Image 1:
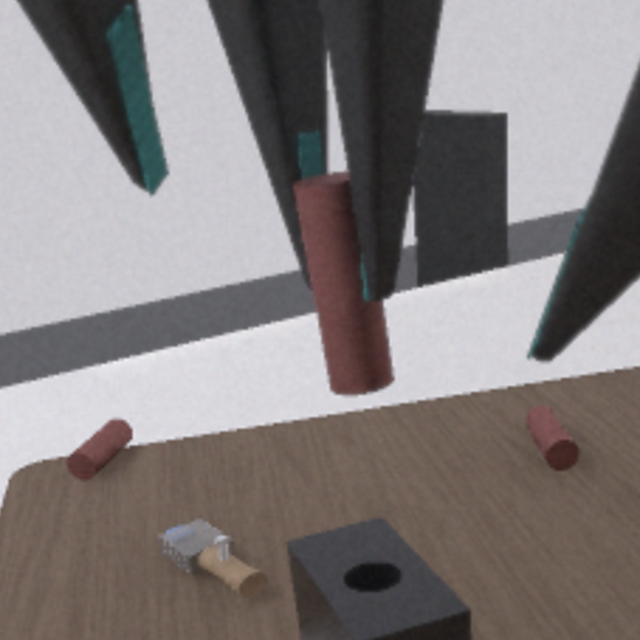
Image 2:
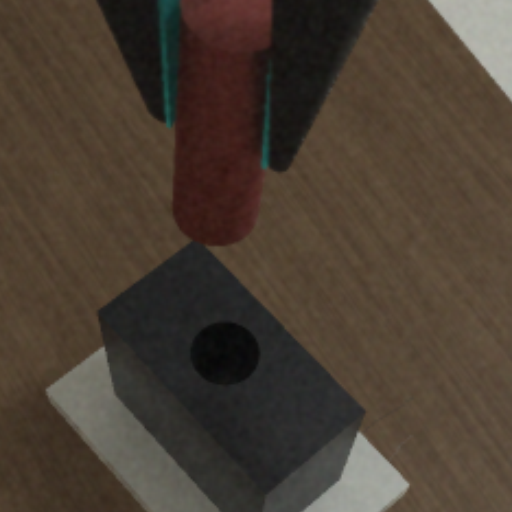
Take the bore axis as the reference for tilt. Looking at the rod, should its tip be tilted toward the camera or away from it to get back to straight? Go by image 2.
away
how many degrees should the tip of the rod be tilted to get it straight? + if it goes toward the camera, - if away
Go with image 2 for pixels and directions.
-2.0°
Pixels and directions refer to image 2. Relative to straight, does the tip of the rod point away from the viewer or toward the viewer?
toward
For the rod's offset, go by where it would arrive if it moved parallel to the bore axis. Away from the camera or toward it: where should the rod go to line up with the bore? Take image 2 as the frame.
Toward it
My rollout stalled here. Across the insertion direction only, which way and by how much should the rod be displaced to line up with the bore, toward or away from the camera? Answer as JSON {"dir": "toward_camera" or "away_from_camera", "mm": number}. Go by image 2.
{"dir": "toward_camera", "mm": 1}
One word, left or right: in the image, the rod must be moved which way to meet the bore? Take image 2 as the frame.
right
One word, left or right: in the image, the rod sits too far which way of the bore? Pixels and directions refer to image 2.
left
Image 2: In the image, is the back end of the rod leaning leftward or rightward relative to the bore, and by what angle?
Rightward, 3.3°
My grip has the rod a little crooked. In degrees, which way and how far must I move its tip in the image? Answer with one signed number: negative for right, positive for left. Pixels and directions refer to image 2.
-3.3°
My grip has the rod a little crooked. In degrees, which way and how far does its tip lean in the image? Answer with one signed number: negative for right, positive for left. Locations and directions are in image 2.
3.3°
